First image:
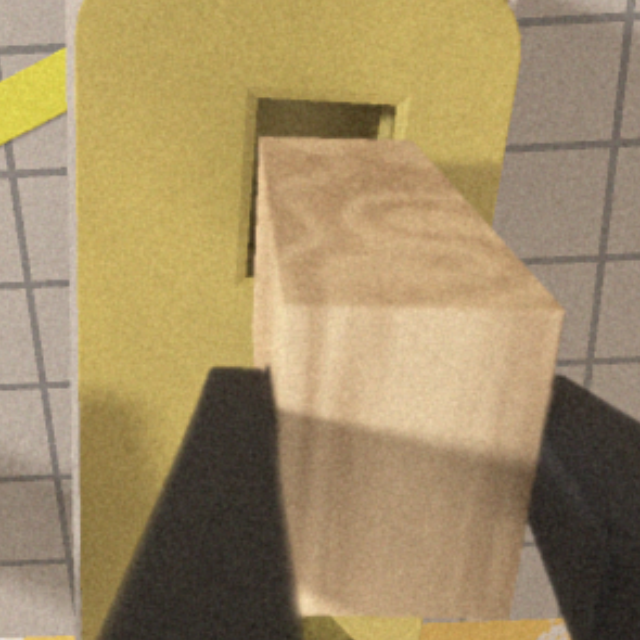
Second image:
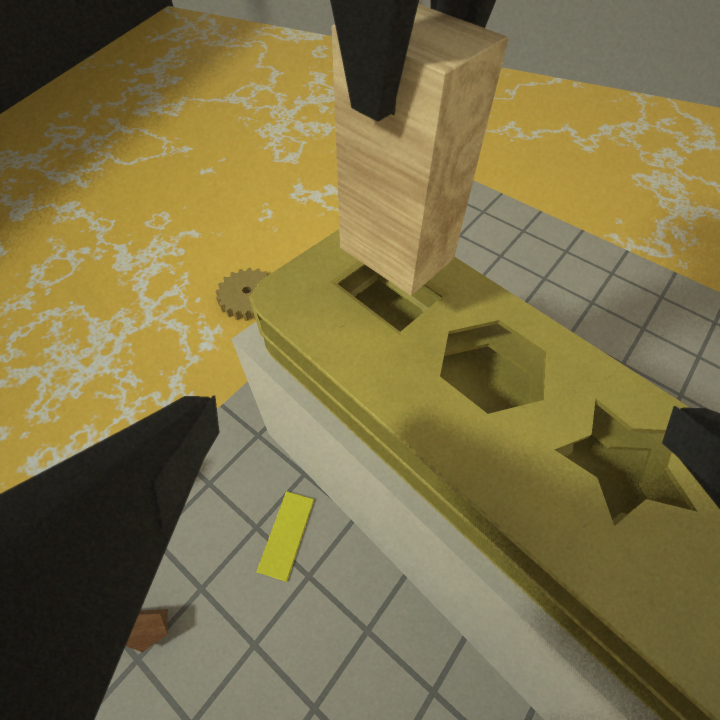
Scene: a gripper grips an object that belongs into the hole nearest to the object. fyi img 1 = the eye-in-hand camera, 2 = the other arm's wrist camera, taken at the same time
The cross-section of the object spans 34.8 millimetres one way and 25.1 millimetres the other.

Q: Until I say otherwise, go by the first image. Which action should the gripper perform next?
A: Move the object 0.8 mm right and 1.7 mm towards the camera. Then guide it straight in.
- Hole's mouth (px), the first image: (319, 196)
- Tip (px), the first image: (328, 238)
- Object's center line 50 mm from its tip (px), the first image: (371, 370)
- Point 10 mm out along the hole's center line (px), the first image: (324, 211)
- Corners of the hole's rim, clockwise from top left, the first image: (257, 98), (398, 106), (376, 286), (245, 279)
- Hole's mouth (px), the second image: (389, 287)
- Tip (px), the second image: (396, 253)
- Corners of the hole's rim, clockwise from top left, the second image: (336, 281), (379, 250), (443, 294), (400, 330)
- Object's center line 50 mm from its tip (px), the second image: (409, 121)
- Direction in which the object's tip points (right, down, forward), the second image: [-0.01, 0.54, 0.84]
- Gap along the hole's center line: 20.2 mm
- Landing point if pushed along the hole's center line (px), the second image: (392, 290)
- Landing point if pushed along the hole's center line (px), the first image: (318, 205)

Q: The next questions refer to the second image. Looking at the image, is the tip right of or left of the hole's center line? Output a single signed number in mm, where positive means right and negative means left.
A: 1.5
